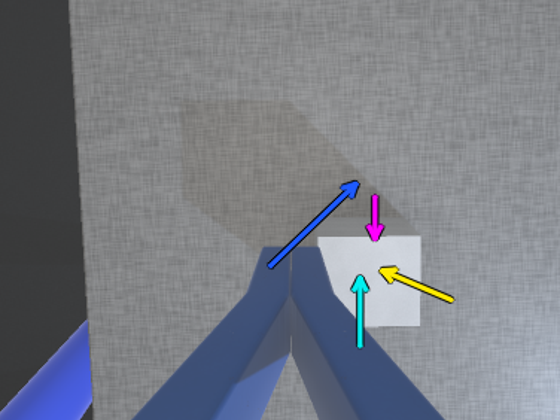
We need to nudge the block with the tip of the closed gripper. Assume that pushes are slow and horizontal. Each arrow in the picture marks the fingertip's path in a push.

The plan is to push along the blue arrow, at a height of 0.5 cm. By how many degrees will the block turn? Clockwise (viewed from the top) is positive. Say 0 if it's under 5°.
40
